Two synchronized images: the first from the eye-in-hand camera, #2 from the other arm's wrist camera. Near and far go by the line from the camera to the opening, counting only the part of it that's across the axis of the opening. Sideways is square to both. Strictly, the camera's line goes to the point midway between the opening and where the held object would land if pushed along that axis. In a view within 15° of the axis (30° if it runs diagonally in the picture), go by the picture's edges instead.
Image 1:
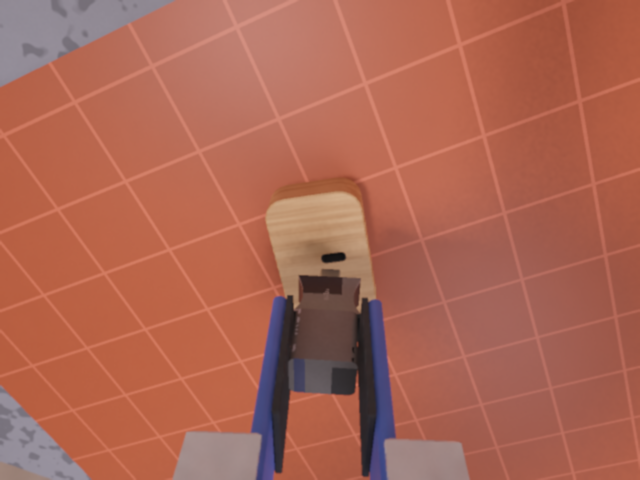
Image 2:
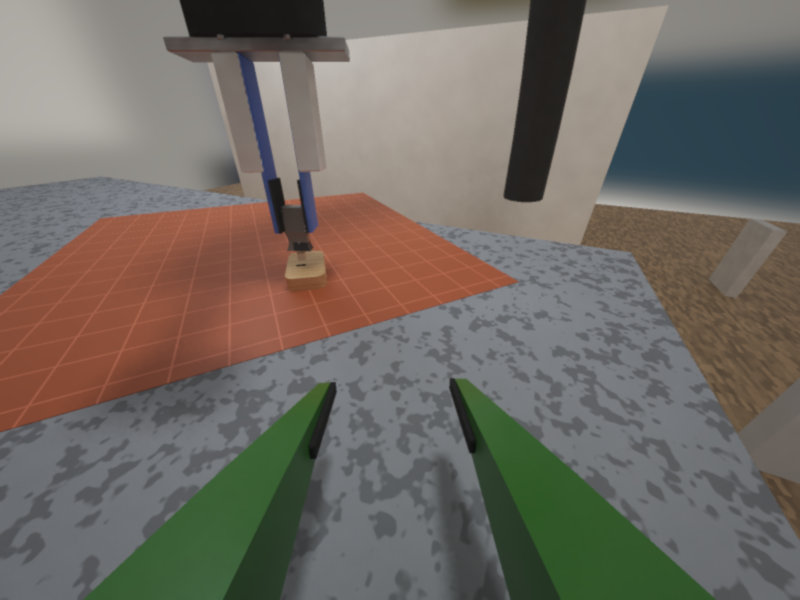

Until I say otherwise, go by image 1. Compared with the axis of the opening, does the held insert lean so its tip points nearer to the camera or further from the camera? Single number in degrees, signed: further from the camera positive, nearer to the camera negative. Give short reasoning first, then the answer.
Tip at (330,271)
30 mm back along its center line: (324,345)
If it were straight, that would be at (327,338)
The difference has a component of 8.0 px further from the camera
At about 3.13 px/mm, that's 8.0 / 3.13 = 2.6 mm
Its tail end leans asin(2.6 / 30) = 5° that way, so its tip points nearer to the camera
=> -5
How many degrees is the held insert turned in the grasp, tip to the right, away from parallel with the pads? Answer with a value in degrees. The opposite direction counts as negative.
2
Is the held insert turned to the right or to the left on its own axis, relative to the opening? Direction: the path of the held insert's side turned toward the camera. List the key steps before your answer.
Across its tip, its midline runs from (320,271) to (341,272)
Matched to the opening, that would run from (320,272) to (340,270)
So it's rolled about 11° to the right
=> Right
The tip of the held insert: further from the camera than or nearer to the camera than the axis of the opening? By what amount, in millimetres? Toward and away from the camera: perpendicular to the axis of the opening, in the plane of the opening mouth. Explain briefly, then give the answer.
Image 1: tip at (330,271), opening at (333,257)
Image 2: tip at (302,259), opening at (301,265)
Let g be the gap along the axis, d the offset away from image 1's camera, and s the offset to the right in image 1
s ≈ -0.7 mm
In image 1 it looks 4.2 mm out along the axis: 0.52 g + 0.85 d = 4.2
In image 2 it looks 3.9 mm out along the axis: 0.91 g + 0.39 d + 0.13 s = 3.9
Solving: g = 3.1 mm, d = 3.1 mm
=> Further, 3.1 mm
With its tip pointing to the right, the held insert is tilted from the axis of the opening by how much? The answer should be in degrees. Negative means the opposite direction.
1
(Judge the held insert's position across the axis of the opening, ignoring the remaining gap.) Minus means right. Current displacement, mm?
0.7 mm
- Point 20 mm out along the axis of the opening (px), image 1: (331,296)
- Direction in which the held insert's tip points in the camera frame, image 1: [0.07, -0.56, 0.83]
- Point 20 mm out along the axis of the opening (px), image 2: (296,240)
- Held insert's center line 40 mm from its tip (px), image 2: (294,206)
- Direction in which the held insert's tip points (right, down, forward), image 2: [-0.02, 0.88, 0.47]
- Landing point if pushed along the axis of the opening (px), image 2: (302,263)
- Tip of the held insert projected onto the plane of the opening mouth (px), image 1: (330,266)
